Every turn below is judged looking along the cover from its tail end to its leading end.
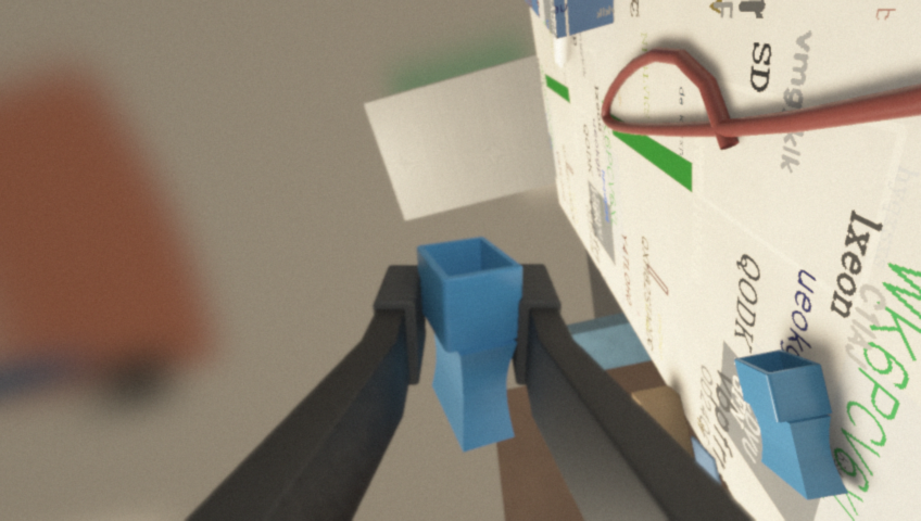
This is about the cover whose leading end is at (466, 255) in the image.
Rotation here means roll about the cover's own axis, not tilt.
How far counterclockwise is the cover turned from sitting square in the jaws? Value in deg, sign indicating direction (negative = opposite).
-20
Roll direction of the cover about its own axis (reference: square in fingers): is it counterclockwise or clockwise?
clockwise
